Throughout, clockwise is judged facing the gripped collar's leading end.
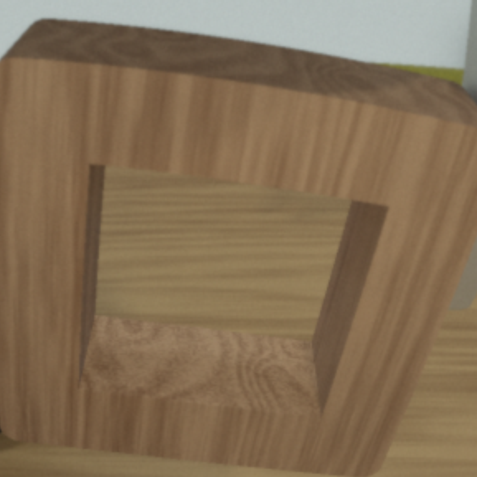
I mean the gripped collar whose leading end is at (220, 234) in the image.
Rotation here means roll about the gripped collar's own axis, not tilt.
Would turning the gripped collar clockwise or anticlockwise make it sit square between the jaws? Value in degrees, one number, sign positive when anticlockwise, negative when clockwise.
-9
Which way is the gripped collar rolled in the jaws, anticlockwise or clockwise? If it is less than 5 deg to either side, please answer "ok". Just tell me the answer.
anticlockwise
